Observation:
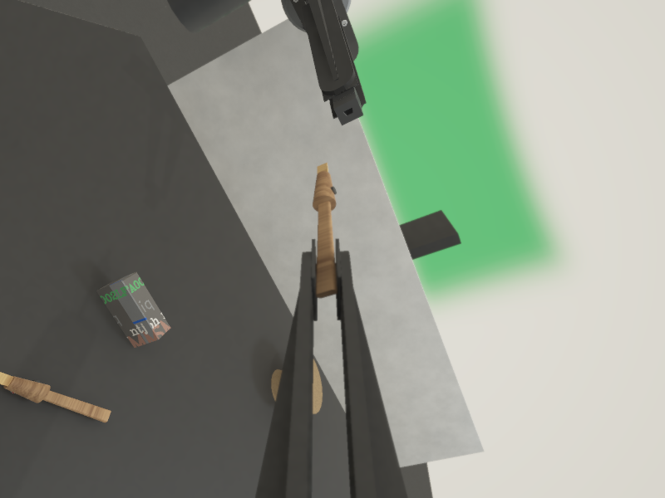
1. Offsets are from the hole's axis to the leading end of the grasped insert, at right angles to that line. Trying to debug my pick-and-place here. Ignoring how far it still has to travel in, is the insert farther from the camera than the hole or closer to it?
Closer
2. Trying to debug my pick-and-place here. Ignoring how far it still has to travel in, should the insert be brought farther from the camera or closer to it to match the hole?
Farther
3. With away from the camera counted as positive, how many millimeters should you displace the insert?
2 mm
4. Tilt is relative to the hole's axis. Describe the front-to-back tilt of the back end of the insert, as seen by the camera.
Leaning away from the camera
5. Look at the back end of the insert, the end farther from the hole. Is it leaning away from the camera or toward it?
Away
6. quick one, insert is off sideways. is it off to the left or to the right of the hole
to the left
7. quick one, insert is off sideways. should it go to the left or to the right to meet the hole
to the right
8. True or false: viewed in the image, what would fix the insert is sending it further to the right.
True
